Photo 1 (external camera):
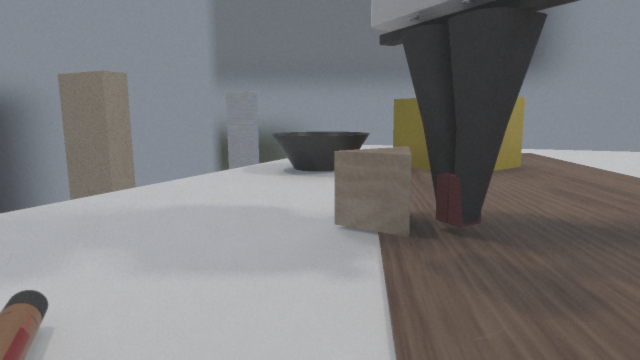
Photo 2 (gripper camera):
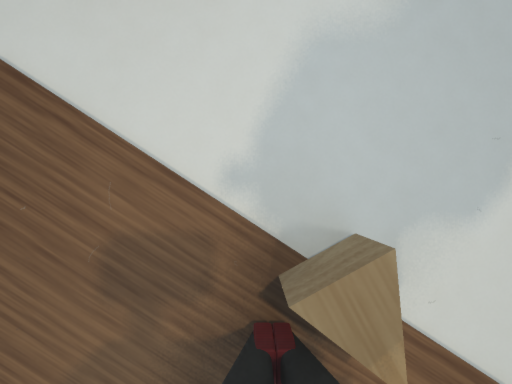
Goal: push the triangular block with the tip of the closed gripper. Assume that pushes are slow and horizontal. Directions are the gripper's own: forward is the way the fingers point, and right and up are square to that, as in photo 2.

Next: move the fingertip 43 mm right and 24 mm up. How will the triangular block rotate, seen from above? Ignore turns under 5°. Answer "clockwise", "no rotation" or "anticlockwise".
anticlockwise
